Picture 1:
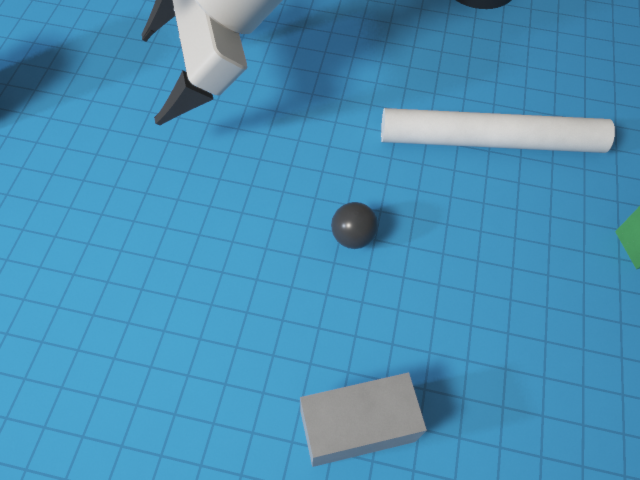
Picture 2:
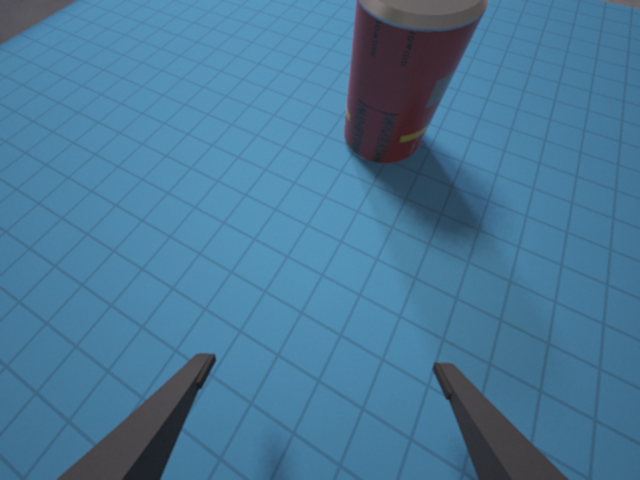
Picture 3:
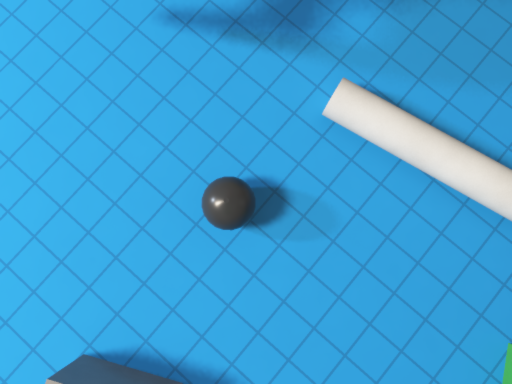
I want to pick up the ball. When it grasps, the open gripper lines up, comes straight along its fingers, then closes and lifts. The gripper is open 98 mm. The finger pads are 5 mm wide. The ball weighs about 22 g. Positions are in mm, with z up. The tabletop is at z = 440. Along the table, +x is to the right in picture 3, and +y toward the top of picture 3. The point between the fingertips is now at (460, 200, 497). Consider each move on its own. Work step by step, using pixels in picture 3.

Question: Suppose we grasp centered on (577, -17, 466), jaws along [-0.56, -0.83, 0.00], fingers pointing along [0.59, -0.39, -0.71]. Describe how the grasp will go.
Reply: Open fingertips: (209, 270) and (282, 161)
Their height above the table: 26 mm
Way in: clear.
The fingers overlap it by 24 mm from their tips.
They meet a corner or a slope.
That's too steep for friction to hold.
Answer: It slips out of the fingers as they lift.

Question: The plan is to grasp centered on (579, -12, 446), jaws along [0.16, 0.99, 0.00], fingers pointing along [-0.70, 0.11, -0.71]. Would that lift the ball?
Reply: Open fingertips: (240, 271) and (259, 151)
Their height above the table: 6 mm
Way in: clear.
The fingers overlap it by 5 mm from their tips.
They meet a corner or a slope.
That's too steep for friction to hold.
Answer: No
